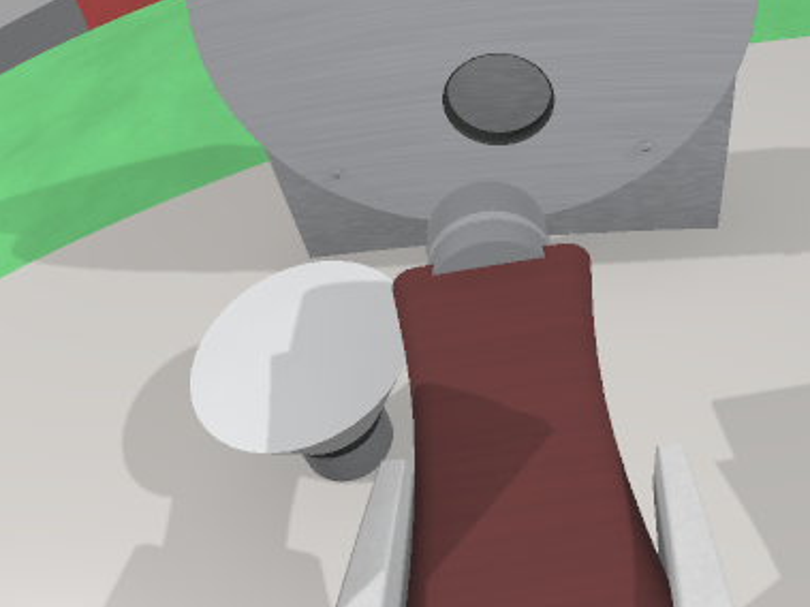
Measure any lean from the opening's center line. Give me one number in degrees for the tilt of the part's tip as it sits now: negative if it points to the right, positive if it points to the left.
+6.2°

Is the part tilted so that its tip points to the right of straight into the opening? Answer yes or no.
no

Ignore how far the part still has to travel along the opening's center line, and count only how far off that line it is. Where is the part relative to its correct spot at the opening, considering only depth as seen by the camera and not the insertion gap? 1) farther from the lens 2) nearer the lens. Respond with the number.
2

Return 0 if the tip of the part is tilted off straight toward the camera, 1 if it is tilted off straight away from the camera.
1

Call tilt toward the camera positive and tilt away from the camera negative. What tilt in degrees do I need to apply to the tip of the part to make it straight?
+6.8°
